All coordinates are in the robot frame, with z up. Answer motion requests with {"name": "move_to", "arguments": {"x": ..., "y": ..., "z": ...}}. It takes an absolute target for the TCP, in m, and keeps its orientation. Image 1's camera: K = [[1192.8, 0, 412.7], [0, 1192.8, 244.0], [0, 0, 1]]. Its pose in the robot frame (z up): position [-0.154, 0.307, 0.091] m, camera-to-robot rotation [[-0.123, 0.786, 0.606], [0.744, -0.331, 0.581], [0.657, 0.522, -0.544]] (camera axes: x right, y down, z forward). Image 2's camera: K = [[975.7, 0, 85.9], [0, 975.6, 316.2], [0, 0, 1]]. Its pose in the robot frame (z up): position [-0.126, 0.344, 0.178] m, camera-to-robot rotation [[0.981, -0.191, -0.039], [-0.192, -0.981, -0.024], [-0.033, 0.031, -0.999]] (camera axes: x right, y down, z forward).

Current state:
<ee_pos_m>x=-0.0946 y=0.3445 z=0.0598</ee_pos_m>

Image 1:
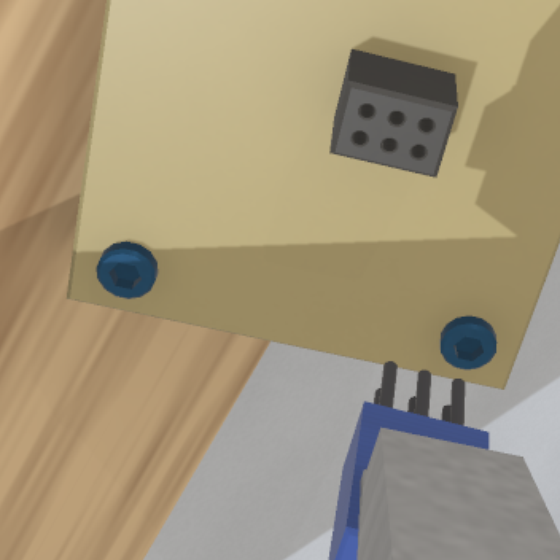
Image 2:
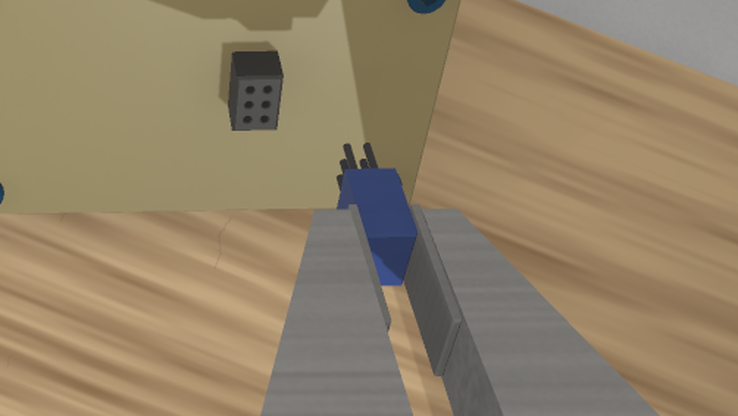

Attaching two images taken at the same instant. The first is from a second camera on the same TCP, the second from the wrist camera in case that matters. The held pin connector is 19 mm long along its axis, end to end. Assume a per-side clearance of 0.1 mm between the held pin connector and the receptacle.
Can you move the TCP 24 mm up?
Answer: {"name": "move_to", "arguments": {"x": -0.0946, "y": 0.3445, "z": 0.0838}}
